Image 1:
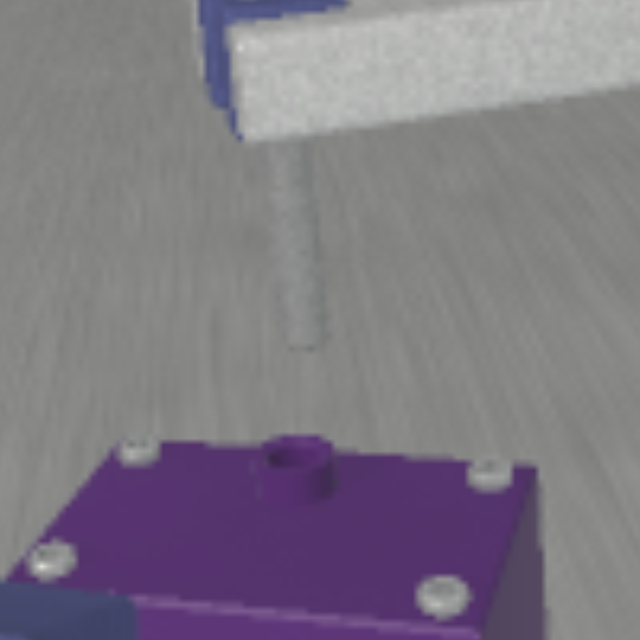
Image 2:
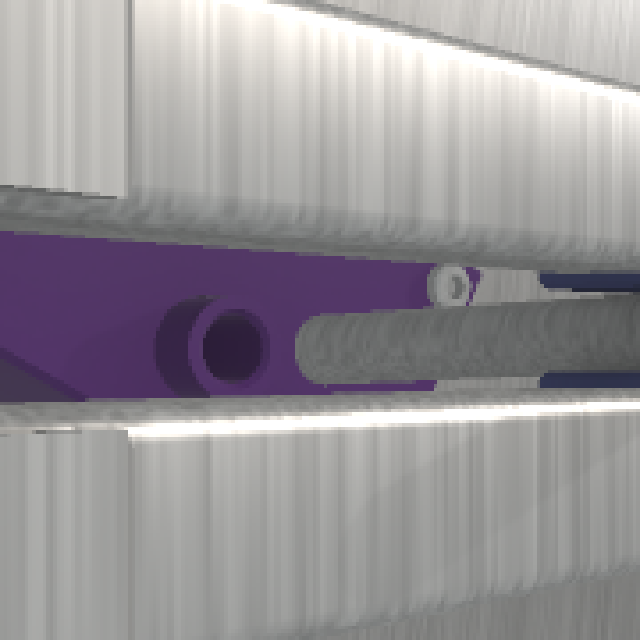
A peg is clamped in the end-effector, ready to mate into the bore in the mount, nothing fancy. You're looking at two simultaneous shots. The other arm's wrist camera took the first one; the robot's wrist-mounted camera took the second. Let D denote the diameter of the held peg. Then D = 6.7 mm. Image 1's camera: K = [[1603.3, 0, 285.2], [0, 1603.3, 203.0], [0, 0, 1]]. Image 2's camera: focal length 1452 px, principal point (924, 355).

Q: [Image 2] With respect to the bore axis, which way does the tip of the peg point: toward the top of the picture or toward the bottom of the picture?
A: down
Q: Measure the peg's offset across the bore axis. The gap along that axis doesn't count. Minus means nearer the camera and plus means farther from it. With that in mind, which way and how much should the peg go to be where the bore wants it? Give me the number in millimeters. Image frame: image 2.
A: +3.4 mm
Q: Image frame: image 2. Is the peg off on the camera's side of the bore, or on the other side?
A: the camera's side
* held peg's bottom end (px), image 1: (306, 342)
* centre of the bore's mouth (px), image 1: (293, 453)
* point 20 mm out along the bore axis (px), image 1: (279, 318)
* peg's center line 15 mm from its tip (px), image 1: (294, 238)
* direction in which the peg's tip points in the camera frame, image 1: [0.11, 0.92, 0.37]
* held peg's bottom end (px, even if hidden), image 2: (318, 350)
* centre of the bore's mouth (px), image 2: (236, 349)
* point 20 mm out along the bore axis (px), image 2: (378, 348)
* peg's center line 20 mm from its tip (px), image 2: (479, 341)
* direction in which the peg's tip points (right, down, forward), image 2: [-0.90, 0.04, 0.43]
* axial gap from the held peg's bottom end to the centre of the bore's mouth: 15.7 mm
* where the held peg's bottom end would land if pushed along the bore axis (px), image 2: (207, 350)
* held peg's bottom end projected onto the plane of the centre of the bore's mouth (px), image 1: (317, 448)
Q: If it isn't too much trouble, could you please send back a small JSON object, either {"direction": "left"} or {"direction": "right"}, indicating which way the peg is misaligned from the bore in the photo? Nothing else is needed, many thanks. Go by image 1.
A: {"direction": "right"}
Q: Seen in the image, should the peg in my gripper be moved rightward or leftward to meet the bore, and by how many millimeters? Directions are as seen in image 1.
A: Leftward, 3.3 mm
